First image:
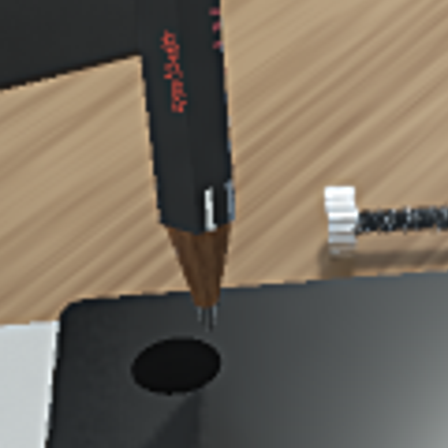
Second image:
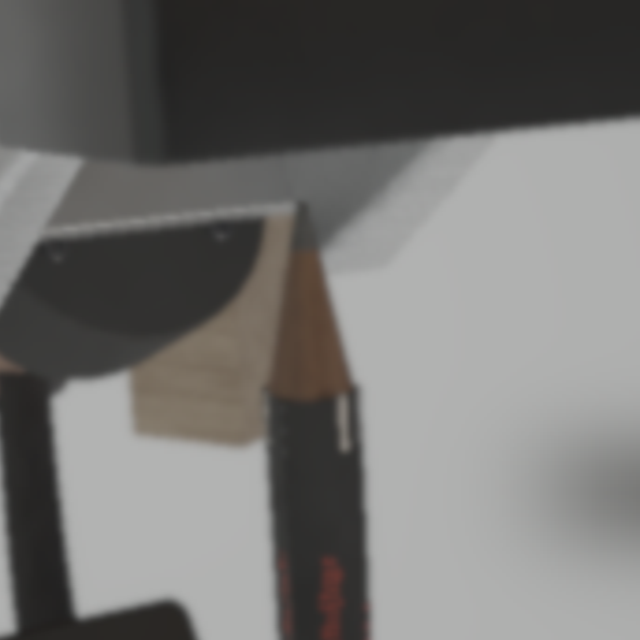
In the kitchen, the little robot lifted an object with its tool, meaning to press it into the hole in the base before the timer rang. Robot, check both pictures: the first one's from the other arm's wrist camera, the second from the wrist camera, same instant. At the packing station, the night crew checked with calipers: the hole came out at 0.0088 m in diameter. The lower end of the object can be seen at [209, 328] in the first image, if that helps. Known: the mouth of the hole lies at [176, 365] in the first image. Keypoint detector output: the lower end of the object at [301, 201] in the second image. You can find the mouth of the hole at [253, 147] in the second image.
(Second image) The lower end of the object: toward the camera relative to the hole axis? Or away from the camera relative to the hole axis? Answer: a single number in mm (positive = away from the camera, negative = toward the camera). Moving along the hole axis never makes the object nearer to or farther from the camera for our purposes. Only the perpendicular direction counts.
1
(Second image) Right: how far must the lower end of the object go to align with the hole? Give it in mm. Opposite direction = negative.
-3
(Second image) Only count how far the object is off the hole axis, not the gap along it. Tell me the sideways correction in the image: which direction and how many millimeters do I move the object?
Left, 3 mm
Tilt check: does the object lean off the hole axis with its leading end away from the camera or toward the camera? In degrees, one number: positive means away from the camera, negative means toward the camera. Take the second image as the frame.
-3
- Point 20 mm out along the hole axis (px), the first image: [152, 196]
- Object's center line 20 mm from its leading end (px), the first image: [192, 159]
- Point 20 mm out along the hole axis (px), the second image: [268, 410]
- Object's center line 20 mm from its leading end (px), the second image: [314, 453]
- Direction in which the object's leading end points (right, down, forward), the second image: [-0.09, -0.96, -0.26]
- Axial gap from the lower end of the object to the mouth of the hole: 4 mm
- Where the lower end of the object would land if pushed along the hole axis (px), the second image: [298, 143]
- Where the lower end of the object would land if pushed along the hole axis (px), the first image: [213, 362]
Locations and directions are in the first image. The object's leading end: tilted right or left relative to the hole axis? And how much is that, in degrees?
1° left
